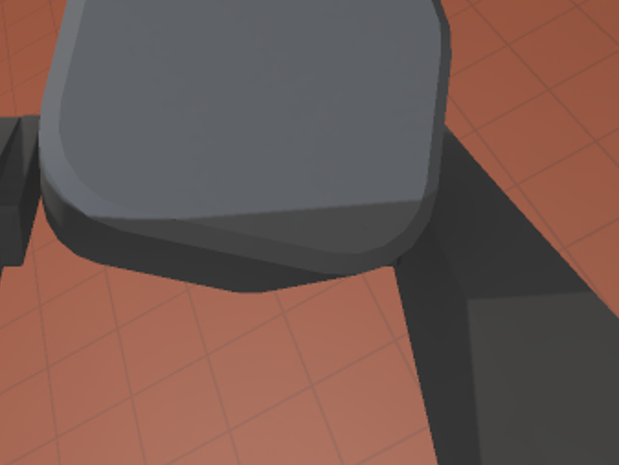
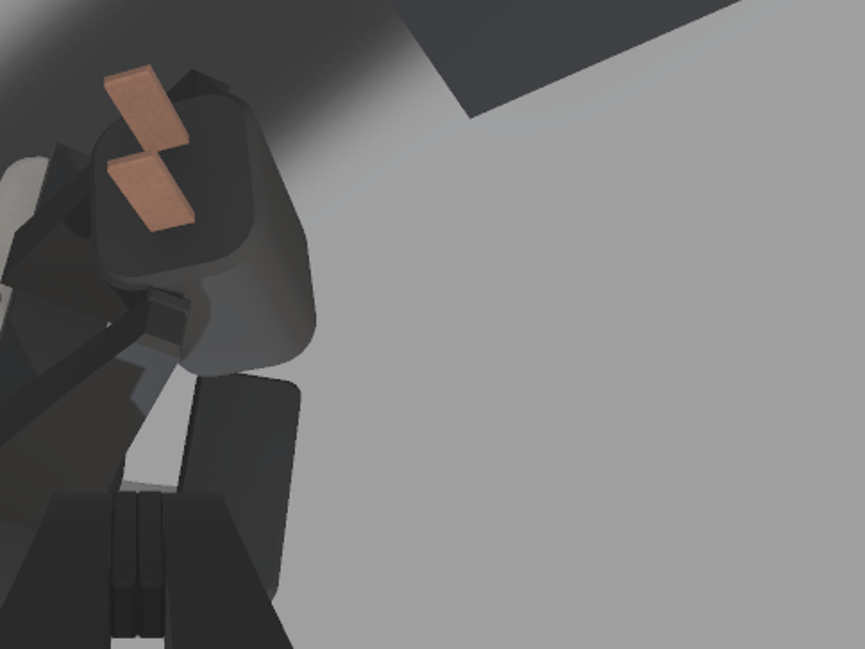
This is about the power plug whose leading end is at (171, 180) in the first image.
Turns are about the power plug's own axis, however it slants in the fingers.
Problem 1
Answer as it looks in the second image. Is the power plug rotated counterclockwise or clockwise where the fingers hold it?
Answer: Counterclockwise

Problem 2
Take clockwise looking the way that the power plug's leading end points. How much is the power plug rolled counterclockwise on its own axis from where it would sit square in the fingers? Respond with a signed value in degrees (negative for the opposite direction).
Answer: -11

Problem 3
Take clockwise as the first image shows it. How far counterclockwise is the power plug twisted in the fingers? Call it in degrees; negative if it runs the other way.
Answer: -11

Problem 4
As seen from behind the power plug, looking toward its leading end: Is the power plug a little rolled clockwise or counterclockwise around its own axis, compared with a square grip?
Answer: Clockwise
